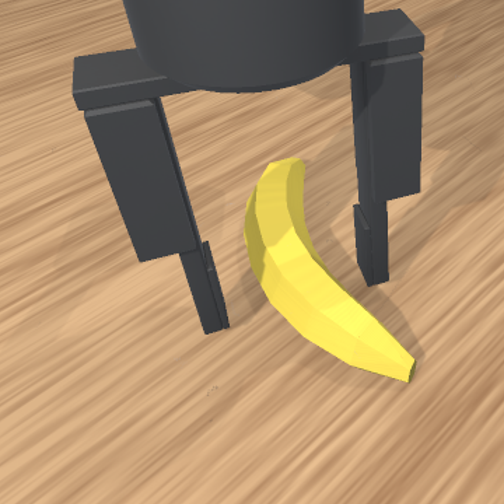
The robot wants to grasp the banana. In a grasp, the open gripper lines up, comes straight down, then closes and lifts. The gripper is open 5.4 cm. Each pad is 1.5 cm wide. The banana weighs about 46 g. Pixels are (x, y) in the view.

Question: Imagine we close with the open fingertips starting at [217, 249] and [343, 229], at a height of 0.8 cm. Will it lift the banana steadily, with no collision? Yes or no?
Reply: Yes
